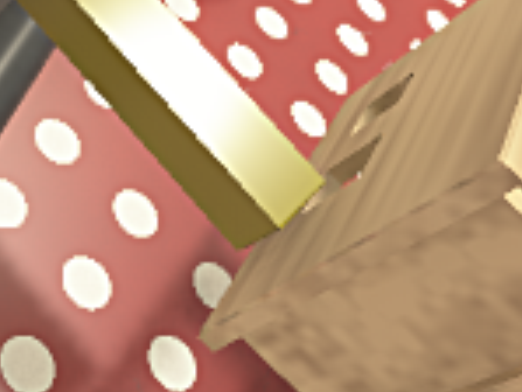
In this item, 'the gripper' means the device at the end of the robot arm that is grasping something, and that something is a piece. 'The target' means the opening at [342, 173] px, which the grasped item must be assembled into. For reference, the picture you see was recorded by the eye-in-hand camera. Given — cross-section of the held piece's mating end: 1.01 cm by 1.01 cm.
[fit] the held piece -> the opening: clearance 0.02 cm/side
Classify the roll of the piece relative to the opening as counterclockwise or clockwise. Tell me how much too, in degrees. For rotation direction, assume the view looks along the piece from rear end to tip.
clockwise, 13.1 degrees

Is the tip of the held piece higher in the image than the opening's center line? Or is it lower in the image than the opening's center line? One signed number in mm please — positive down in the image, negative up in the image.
9.4

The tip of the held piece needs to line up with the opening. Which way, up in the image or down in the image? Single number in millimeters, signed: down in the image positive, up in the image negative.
-9.4

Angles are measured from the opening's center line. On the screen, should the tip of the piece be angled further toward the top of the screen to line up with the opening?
Yes

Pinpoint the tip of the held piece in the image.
[282, 218]

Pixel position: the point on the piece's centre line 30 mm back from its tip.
[125, 43]

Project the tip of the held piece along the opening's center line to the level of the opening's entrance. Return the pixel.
[290, 226]

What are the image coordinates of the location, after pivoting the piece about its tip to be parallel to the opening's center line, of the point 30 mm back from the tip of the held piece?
[112, 53]
